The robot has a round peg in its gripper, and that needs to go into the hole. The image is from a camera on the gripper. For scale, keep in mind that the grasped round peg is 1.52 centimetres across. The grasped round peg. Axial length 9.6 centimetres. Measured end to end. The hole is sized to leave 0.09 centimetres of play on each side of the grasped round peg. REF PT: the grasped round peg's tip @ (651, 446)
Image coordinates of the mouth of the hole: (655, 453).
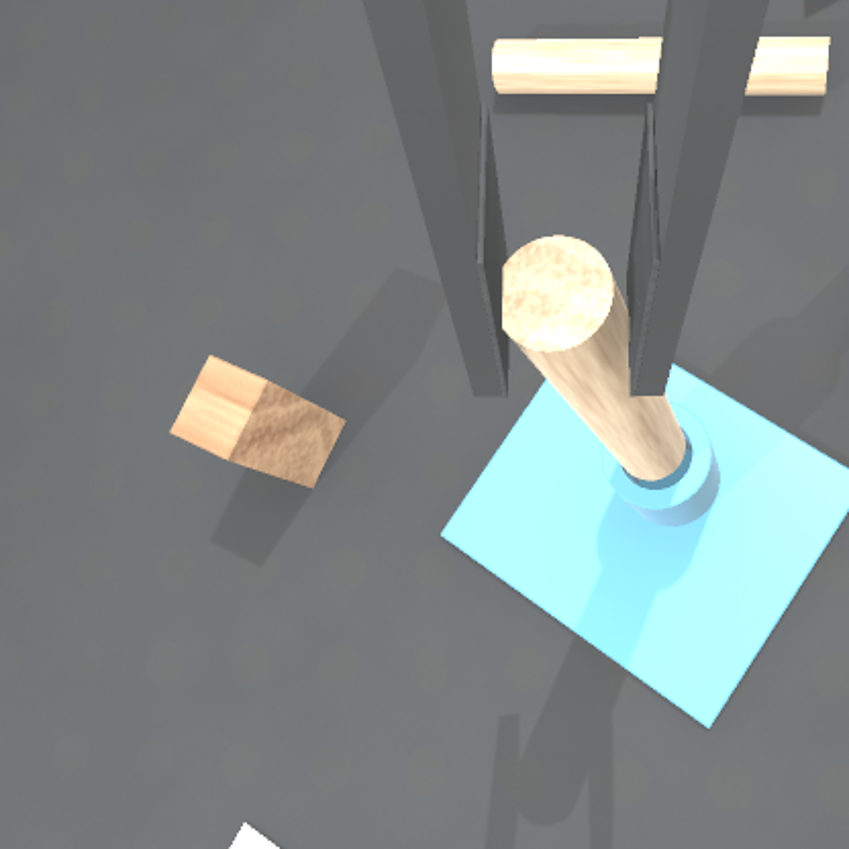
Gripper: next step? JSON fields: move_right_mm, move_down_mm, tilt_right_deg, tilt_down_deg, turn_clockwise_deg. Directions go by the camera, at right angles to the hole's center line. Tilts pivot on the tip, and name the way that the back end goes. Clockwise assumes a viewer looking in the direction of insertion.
{"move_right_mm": 0.0, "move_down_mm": -0.1, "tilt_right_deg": 0, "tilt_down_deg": 0, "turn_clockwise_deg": 0}
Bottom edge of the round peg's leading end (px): (651, 480)
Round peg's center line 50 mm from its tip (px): (613, 388)
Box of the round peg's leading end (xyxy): [617, 413, 685, 480]
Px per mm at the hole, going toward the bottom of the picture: 4.3
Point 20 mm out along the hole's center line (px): (644, 435)
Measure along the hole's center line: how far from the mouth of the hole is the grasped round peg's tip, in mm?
Can't tell exactly from nearly end-on: roughly 0 to 19 mm. A side view would help.
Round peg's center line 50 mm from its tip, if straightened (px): (613, 388)
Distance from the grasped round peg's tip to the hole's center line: 0.1 mm
